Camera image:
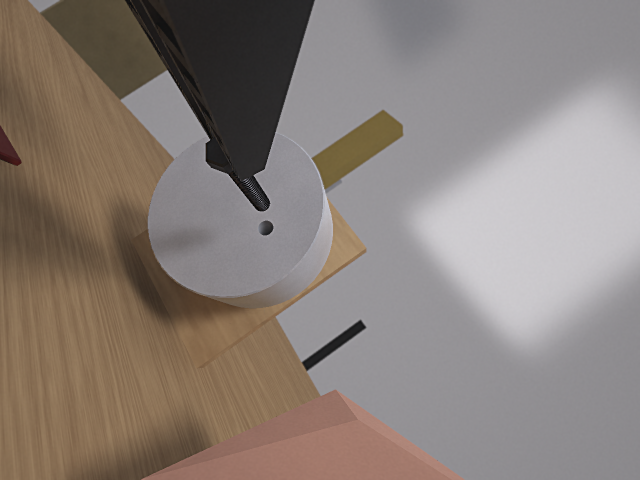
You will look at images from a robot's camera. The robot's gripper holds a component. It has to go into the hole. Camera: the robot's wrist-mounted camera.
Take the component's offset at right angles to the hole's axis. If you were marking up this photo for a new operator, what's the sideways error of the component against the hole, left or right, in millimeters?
Right, 4.7 mm

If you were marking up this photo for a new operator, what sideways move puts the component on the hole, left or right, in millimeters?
Left, 4.7 mm

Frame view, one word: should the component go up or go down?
down
